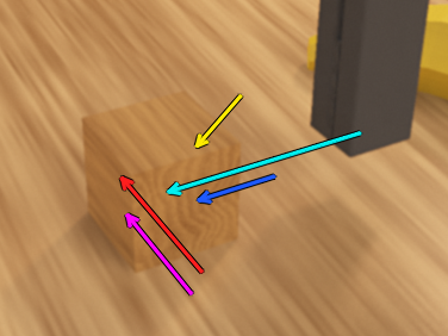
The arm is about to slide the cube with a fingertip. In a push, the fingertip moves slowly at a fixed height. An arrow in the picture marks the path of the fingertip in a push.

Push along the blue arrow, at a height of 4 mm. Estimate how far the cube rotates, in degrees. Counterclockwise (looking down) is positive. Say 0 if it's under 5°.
0
